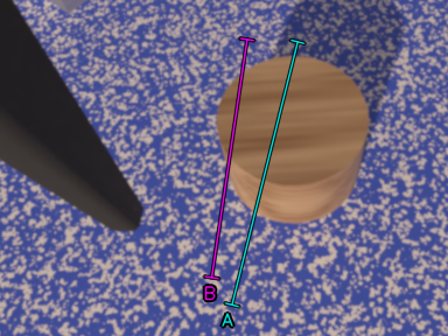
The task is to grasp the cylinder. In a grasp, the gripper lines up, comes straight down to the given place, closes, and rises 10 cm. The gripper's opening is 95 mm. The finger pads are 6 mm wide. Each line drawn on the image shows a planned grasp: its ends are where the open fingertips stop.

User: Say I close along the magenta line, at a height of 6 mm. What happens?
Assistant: A finger catches its edge, and pushes it aside.
